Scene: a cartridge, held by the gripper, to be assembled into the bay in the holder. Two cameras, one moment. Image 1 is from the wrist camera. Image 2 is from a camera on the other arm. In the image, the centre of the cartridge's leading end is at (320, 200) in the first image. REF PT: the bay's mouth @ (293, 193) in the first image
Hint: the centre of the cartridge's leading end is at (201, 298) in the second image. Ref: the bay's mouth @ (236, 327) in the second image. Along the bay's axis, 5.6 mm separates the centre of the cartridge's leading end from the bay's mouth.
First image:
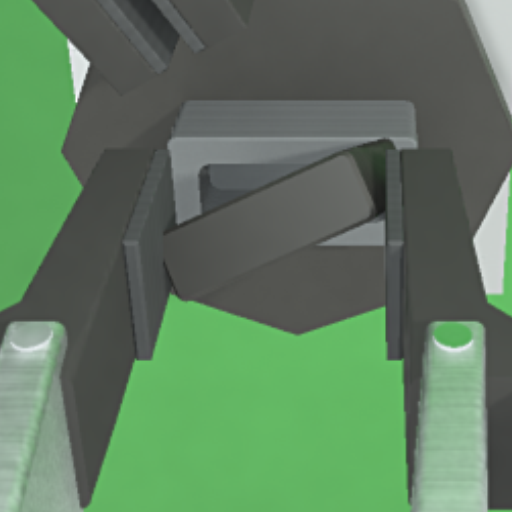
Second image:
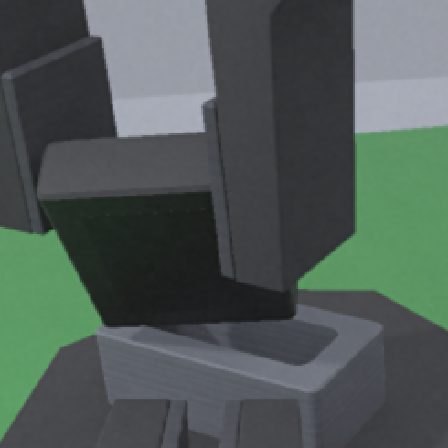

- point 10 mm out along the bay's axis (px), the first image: (290, 223)
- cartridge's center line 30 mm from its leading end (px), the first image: (275, 221)
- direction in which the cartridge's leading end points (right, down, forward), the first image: [0.19, 0.01, 0.98]
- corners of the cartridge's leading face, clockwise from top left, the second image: (113, 279), (295, 270), (293, 318), (106, 327)
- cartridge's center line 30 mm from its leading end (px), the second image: (161, 191)
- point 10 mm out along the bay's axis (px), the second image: (230, 276)
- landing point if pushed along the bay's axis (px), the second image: (205, 326)
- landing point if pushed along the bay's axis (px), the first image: (321, 184)

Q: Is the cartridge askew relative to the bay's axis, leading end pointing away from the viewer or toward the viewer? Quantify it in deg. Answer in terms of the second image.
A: away, 27.1°

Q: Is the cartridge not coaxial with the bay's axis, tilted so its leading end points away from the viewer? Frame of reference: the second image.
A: yes

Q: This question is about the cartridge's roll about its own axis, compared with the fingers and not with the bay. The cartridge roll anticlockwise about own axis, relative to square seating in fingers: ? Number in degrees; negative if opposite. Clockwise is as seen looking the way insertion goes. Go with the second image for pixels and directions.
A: 24.4

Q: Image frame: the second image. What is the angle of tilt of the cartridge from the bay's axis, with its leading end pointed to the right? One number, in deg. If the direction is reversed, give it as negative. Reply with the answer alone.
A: 7.0

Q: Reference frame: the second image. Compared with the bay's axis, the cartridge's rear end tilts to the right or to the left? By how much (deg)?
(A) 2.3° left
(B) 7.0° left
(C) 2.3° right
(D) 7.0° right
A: B

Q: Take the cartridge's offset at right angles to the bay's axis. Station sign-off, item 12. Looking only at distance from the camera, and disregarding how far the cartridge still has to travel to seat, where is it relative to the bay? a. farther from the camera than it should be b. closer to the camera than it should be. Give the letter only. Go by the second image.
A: a

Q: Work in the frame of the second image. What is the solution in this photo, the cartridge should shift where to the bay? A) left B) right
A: B

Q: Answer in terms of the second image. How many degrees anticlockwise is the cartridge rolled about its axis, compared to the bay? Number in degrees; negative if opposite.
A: 26.9

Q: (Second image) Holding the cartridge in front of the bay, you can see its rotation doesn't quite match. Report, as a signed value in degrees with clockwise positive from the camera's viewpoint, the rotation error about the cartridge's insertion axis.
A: -26.9 degrees

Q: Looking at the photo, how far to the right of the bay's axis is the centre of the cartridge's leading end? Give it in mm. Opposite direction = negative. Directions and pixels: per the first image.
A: 5.0

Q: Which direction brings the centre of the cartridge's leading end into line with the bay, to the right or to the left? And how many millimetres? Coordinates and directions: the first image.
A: left, 5.0 mm
